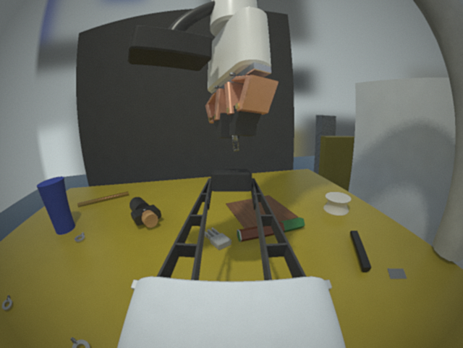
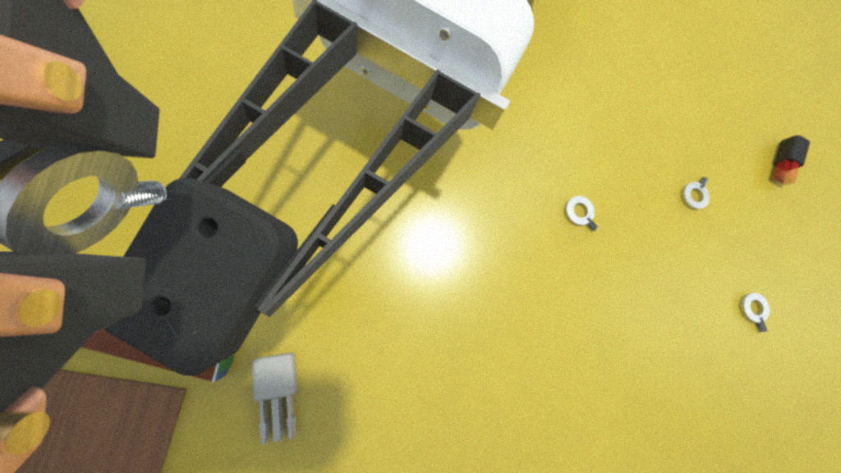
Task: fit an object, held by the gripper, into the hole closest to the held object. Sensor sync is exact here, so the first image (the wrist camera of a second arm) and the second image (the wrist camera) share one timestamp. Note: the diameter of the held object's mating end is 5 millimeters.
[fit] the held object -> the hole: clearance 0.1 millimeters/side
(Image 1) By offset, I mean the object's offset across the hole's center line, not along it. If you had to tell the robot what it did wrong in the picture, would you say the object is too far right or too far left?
I'd say it's too far right.

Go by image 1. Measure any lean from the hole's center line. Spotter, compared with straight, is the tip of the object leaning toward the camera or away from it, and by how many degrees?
Toward the camera, 13°

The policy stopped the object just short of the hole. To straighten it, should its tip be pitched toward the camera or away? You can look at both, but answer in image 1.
Its tip should be pitched away from the camera.

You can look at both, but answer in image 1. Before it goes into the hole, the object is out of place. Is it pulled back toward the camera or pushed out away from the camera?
Pulled back

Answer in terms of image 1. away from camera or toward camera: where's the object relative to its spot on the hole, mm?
toward camera, 6 mm

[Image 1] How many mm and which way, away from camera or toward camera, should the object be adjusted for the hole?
6 mm away from the camera.

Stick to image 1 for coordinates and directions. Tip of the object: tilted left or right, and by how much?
Right by 6°
